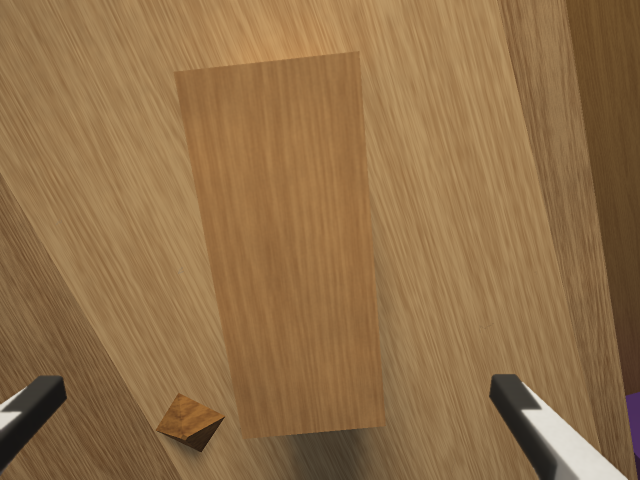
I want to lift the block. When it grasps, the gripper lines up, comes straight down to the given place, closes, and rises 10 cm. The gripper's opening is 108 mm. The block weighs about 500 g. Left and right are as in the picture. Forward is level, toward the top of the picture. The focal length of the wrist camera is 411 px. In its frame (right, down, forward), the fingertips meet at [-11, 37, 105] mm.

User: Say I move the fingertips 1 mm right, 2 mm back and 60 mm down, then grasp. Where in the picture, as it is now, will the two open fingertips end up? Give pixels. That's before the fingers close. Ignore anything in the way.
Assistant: [158, 297] and [429, 296]

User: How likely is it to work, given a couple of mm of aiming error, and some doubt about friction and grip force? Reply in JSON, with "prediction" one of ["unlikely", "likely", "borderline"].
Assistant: {"prediction": "borderline"}

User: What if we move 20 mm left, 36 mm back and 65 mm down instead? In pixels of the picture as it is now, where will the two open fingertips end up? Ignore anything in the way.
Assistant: [121, 366] and [372, 365]
